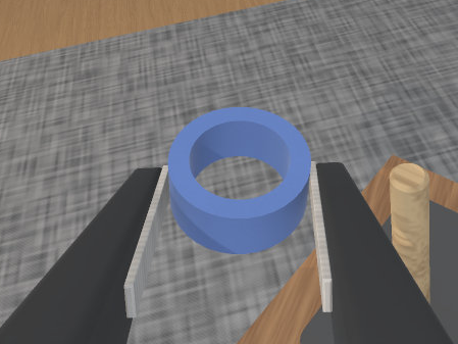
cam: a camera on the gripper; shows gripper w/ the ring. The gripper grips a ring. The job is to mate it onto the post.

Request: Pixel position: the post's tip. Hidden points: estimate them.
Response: (409, 174)

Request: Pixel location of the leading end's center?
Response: (239, 193)

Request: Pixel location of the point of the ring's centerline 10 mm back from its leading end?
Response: (240, 158)

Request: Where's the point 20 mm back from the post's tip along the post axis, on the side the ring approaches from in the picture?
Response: (407, 108)

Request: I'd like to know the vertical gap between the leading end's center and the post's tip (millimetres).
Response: 19

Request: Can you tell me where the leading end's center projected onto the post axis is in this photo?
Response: (407, 110)

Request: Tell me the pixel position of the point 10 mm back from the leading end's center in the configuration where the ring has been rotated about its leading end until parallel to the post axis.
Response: (231, 156)

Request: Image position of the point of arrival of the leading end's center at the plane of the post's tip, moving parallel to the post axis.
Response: (252, 259)

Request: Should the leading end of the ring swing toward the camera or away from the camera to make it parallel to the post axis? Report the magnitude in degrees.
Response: 4° toward

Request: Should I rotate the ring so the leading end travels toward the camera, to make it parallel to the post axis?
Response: Yes

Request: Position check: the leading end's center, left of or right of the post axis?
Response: Left

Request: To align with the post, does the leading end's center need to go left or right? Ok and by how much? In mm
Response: 37 mm right

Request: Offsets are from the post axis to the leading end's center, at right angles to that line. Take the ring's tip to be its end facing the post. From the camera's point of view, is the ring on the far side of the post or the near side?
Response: The near side

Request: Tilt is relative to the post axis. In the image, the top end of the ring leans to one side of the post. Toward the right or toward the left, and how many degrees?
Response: Toward the right, 9°

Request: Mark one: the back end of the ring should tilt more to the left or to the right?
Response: left
